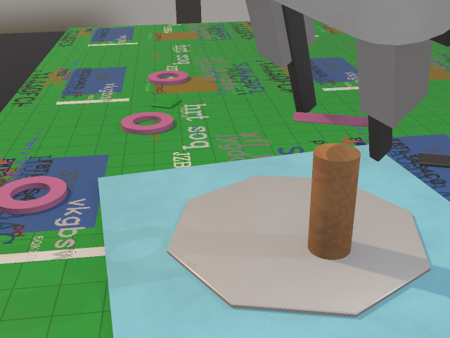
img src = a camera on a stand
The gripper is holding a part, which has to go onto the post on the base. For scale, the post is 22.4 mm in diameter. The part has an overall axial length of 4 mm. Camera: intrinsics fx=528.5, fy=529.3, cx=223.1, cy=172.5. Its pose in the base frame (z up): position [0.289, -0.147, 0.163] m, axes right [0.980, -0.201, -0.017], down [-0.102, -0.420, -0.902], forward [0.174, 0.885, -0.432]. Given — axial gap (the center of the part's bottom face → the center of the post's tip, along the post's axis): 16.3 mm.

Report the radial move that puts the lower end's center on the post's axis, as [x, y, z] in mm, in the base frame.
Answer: [0.5, 6.1, 0.0]
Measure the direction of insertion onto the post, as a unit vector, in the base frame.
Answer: [0.00, 0.00, -1.00]
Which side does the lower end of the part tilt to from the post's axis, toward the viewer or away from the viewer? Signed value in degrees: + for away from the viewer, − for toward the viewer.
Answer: -19.6
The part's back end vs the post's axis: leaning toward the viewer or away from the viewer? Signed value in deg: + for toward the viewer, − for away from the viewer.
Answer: -19.6
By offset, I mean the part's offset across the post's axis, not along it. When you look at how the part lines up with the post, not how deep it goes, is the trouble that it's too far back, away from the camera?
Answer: No
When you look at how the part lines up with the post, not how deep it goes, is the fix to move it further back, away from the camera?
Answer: Yes
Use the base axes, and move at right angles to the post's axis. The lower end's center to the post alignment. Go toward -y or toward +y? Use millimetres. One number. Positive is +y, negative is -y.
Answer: 6.1
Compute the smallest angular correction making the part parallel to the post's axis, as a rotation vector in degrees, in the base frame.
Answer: [17, -9, 0]
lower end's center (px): (343, 124)
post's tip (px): (336, 152)
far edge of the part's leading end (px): (343, 124)
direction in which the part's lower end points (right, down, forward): [-0.07, 0.99, 0.12]
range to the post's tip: 26.1 cm
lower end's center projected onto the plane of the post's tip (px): (340, 157)
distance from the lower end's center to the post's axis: 6.2 mm
